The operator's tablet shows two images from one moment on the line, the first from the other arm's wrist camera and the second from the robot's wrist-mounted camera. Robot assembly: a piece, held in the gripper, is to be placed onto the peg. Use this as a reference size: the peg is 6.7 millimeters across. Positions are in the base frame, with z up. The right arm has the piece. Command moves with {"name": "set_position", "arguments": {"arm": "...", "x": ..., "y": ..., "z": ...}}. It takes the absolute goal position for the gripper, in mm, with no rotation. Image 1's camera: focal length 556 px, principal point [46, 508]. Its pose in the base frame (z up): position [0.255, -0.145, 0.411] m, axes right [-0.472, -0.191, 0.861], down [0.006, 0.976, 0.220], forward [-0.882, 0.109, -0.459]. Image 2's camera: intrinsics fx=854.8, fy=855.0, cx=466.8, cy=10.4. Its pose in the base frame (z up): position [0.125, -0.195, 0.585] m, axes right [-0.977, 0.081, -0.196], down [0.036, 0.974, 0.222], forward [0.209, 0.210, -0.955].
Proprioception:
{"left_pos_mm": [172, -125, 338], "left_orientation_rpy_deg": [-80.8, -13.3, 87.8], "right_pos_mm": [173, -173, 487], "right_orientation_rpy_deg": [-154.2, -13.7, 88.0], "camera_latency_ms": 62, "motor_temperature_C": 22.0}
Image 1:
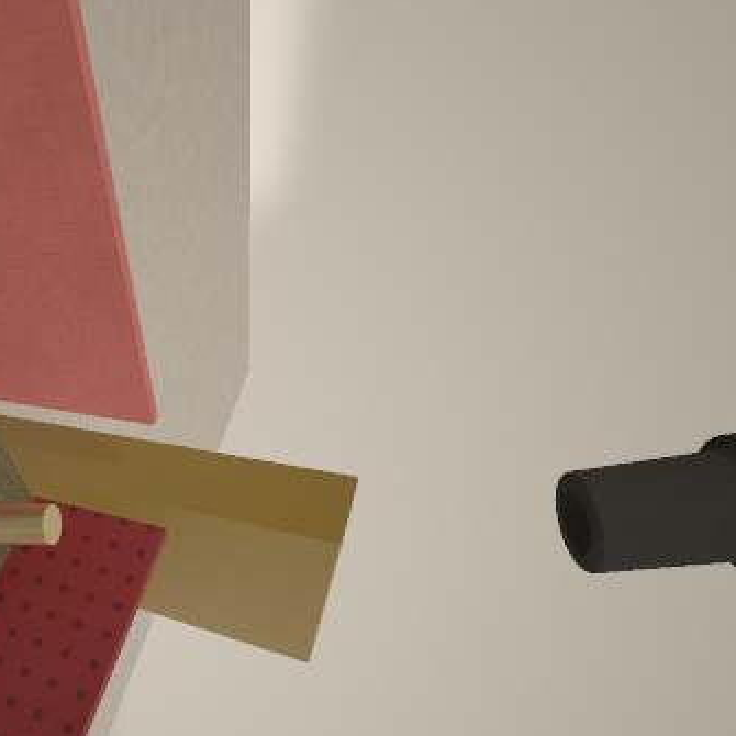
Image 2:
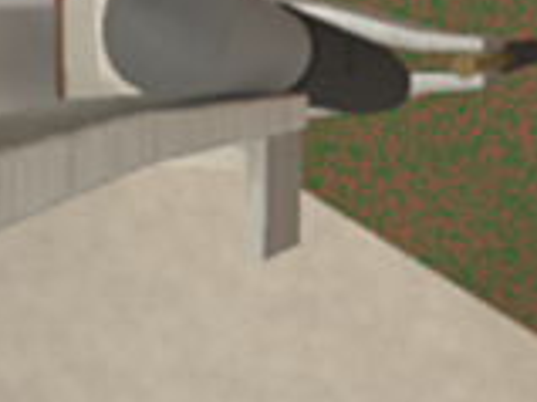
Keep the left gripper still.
{"name": "set_position", "arguments": {"arm": "left", "x": 172, "y": -125, "z": 338}}
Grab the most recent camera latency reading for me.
62 ms
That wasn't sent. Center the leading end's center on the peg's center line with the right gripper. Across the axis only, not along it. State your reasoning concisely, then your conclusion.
Now at [173, -173, 487]
Move by [-2, 0, 0]
x: 173 - 2 = 171
y: -173 + 0 = -173
z: 487 + 0 = 487
Answer: {"name": "set_position", "arguments": {"arm": "right", "x": 171, "y": -173, "z": 487}}
